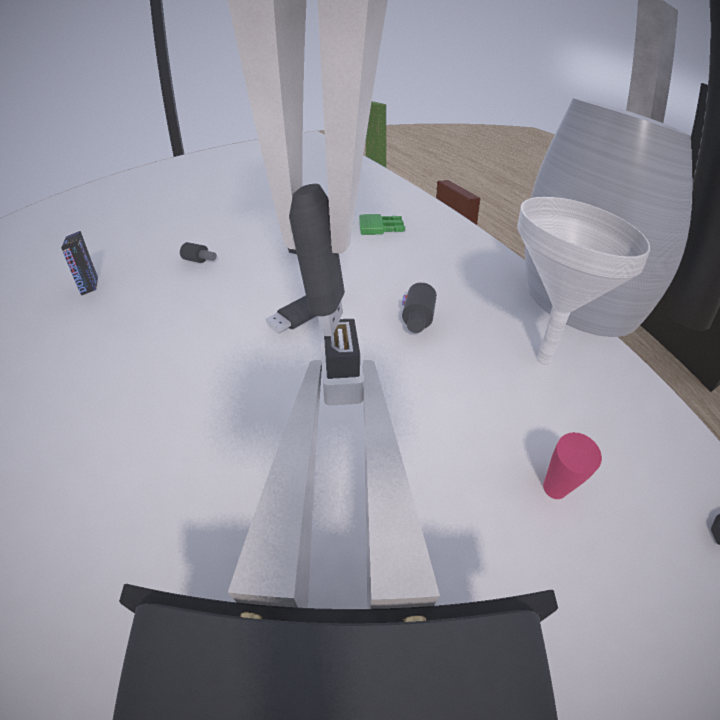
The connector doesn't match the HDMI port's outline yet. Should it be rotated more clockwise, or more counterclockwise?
It should be rotated more counterclockwise.
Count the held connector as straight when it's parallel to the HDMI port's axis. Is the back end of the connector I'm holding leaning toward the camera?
No.
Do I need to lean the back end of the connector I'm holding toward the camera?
Yes.
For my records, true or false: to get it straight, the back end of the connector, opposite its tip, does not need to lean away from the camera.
True
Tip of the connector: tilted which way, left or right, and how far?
7° to the right
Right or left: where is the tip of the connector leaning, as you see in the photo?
right
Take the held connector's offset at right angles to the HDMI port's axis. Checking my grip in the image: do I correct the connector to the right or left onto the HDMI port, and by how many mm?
Right, 3.0 mm
